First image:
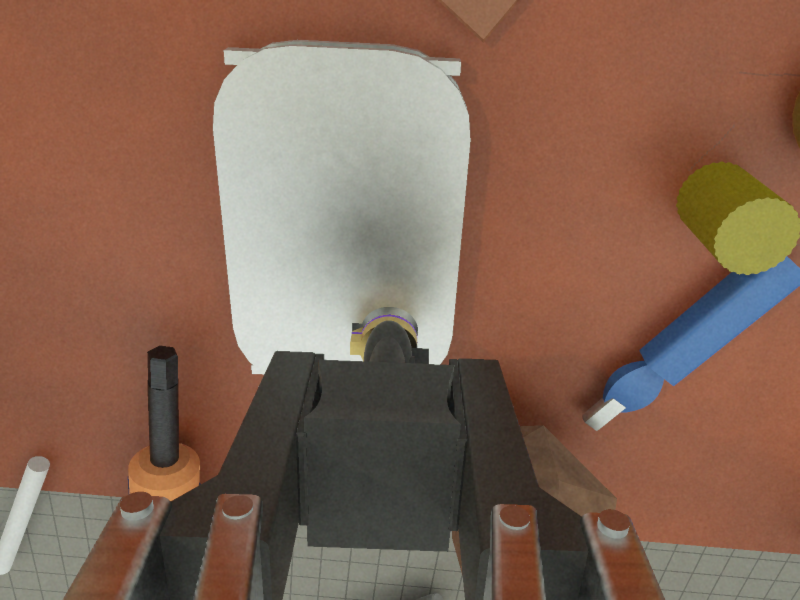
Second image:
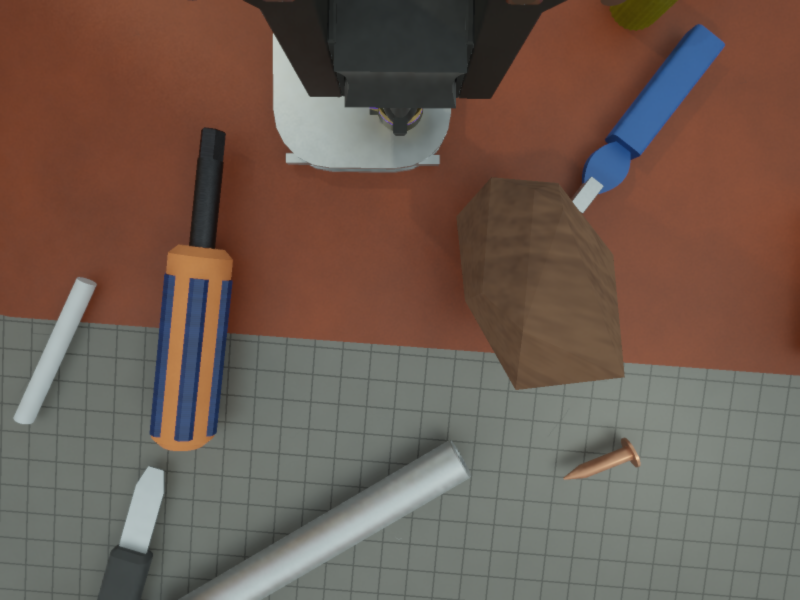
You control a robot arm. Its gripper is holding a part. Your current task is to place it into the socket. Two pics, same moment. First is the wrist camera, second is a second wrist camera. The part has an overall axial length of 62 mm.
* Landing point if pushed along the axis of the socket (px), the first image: x=389, y=331
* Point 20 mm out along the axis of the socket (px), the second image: x=400, y=87
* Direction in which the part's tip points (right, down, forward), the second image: [0.00, -0.01, 1.00]
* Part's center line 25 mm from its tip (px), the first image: x=386, y=381
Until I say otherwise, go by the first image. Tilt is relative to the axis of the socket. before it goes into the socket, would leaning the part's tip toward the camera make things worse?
no
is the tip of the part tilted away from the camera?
yes
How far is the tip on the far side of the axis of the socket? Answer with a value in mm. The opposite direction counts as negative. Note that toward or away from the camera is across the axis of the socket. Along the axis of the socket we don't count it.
0.0
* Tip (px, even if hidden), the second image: x=400, y=107
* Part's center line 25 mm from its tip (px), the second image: x=400, y=75
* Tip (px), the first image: x=389, y=332
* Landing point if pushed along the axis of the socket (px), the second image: x=400, y=108
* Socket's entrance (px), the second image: x=400, y=108
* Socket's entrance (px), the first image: x=389, y=331
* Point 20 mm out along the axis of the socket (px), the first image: x=387, y=374
